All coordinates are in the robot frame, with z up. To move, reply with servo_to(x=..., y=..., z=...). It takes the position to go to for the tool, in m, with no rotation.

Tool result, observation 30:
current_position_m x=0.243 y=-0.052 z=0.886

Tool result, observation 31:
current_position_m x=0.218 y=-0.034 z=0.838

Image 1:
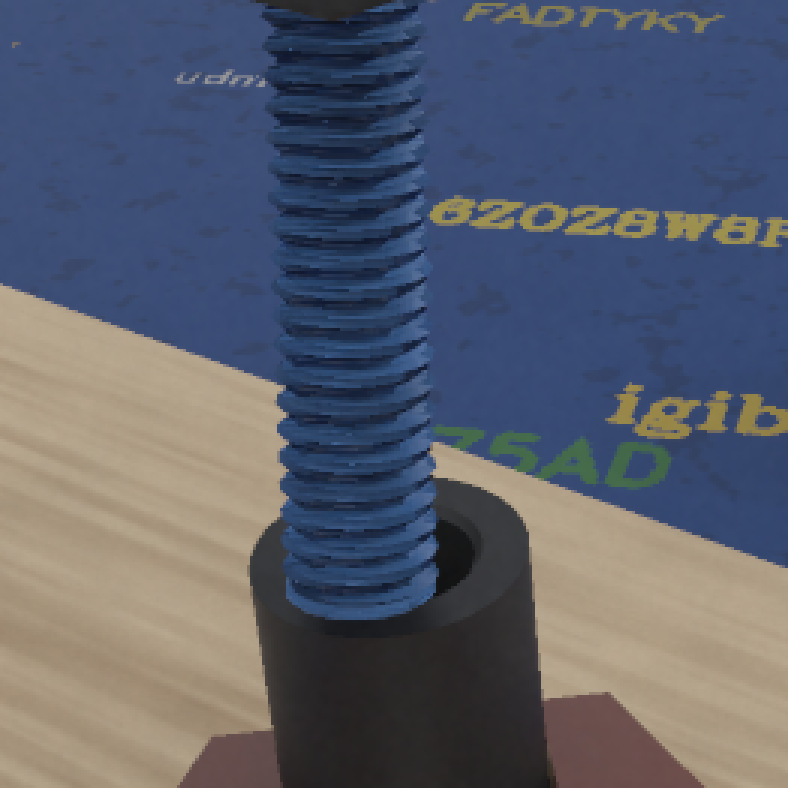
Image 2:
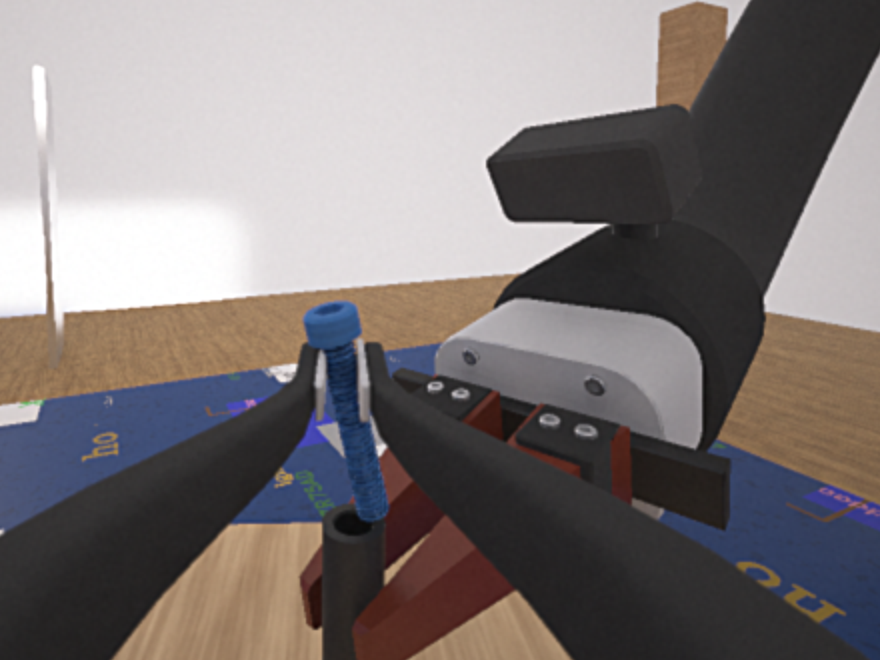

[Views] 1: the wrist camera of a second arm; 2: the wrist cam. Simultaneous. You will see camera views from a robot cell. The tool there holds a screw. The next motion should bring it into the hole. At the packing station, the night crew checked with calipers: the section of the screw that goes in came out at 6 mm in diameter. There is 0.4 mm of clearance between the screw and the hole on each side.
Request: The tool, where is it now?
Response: x=0.218 y=-0.034 z=0.838
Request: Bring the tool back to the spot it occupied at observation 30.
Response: servo_to(x=0.243, y=-0.052, z=0.886)
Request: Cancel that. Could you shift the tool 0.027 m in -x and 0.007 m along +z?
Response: servo_to(x=0.191, y=-0.034, z=0.845)
